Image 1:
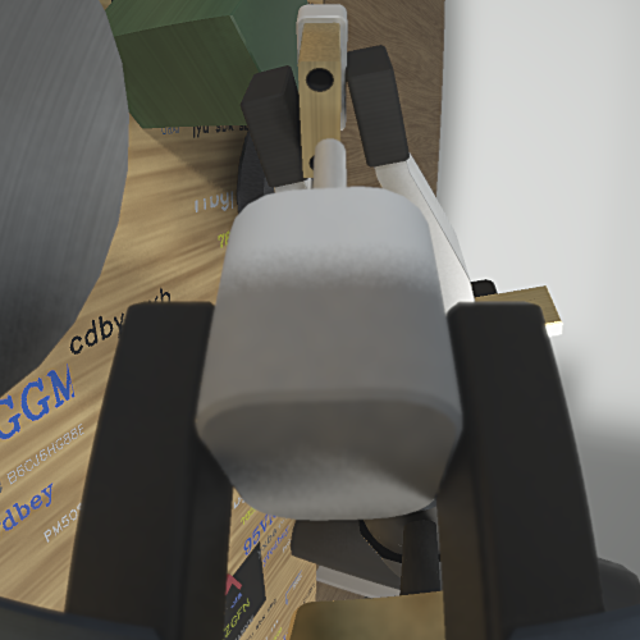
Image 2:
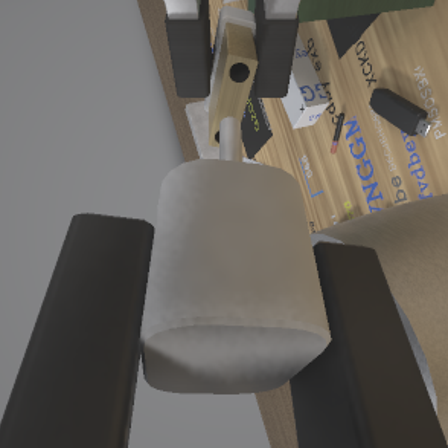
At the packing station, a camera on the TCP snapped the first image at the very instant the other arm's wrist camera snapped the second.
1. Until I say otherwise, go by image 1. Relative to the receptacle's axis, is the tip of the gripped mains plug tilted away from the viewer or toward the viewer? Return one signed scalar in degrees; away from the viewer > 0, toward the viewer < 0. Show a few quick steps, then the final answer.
Tip at x=334, y=200
30 mm back along its center line: x=334, y=361
If it were straight, that would be at x=333, y=367
The difference has a component of 5.1 px toward the viewer
At about 4.36 px/mm, that's 5.1 / 4.36 = 1.2 mm
Its rear end leans asin(1.2 / 30) = 2° that way, so its tip points away from the viewer
=> 2

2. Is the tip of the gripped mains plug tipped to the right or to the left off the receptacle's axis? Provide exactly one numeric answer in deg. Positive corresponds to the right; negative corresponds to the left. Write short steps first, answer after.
Tip at x=334, y=200
30 mm back along its center line: x=334, y=361
If it were straight, that would be at x=333, y=367
The difference has a component of 0.2 px to the right
At about 8.47 px/mm, that's 0.2 / 8.47 = 0.0 mm
Its rear end leans asin(0.0 / 30) = 0° that way
=> 0

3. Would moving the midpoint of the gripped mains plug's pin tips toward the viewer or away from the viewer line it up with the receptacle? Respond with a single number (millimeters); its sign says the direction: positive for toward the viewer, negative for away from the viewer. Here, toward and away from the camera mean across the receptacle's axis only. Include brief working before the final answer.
Image 1: tip at x=334, y=200, receptacle at x=320, y=123
Image 2: tip at x=223, y=160, receptacle at x=230, y=107
Let g be the gap along the axis, d the offset away from image 1's camera, and s the offset to the right in image 1
s ≈ 2.5 mm
In image 1 it looks 11.9 mm out along the axis: 0.53 g + 0.85 d - 0.02 s = 11.9
In image 2 it looks 11.0 mm out along the axis: 0.51 g - 0.82 d - 0.26 s = 11.0
Solving: g = 22.7 mm, d = -0.1 mm
=> -0.1

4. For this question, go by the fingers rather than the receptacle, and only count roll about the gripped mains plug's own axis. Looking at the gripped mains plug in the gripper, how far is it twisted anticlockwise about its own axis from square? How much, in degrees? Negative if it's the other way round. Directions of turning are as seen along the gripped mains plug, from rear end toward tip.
4

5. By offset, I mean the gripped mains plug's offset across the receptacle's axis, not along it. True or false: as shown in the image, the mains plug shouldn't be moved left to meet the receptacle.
False

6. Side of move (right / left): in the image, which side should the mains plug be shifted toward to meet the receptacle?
Left

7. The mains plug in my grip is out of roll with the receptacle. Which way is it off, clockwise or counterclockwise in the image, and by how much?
Counterclockwise, by 4°.

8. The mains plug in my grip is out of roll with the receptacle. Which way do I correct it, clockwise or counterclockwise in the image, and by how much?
Clockwise, by 4°.
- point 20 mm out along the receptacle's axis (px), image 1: x=318, y=189
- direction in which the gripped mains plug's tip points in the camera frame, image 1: [0.00, -0.77, 0.63]
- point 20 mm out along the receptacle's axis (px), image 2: x=233, y=155
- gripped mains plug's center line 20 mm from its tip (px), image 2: x=224, y=233
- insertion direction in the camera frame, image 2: [-0.04, -0.77, 0.63]
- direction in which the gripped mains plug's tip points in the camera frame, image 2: [-0.03, -0.80, 0.60]
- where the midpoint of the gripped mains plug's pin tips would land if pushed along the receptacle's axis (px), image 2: x=221, y=105
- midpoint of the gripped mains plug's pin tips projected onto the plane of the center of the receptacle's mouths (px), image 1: x=334, y=123
